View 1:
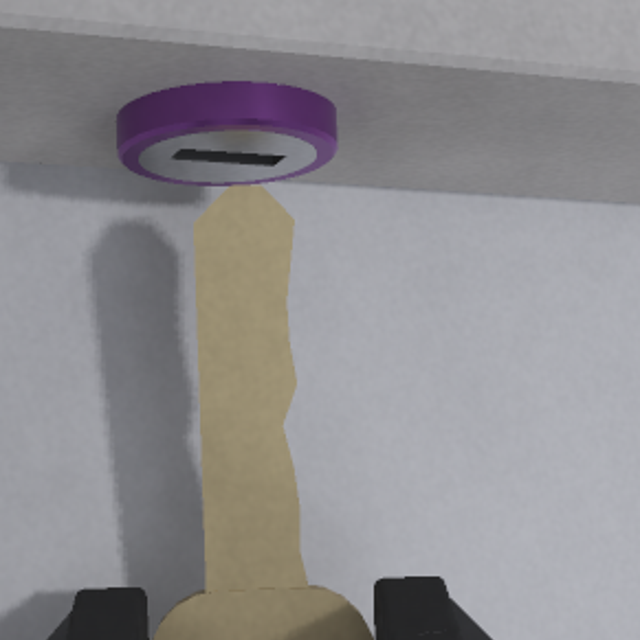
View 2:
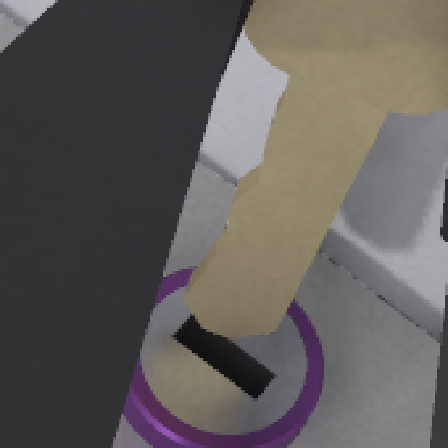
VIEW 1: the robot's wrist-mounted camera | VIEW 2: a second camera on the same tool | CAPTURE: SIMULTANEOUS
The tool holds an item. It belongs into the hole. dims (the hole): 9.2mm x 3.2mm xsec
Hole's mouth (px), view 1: [227, 157]
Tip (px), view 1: [245, 187]
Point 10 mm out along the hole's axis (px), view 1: [232, 274]
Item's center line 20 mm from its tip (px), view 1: [254, 427]
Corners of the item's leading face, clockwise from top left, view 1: [229, 185], [260, 184], [260, 188], [229, 189]
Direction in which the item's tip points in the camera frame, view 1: [-0.04, -1.00, 0.08]
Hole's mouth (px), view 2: [224, 356]
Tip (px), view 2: [221, 322]
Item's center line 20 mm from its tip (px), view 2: [290, 180]
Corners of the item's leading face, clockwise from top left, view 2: [210, 305], [239, 315], [232, 339], [203, 329]
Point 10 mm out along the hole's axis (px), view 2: [253, 304]
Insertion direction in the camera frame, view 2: [-0.37, 0.55, 0.75]
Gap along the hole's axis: 2 mm
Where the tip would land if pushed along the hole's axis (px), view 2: [215, 333]
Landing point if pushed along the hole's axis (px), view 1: [244, 163]
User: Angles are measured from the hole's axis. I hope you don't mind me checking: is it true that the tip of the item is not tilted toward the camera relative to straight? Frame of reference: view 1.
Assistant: No
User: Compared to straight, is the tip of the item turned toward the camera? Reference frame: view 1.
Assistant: Yes
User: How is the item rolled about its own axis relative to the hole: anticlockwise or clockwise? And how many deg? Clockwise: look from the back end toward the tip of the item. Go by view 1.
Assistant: Anticlockwise, 20°
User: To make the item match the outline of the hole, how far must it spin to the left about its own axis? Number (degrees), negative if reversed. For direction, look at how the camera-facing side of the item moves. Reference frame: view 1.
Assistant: -20
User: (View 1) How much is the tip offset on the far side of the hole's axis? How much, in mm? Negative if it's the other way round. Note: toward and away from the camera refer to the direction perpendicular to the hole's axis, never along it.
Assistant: 2
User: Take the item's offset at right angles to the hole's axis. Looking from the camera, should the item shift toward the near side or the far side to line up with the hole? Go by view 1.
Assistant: Near side
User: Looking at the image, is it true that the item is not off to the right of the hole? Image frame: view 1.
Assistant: No
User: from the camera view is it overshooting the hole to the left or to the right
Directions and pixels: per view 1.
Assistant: to the right
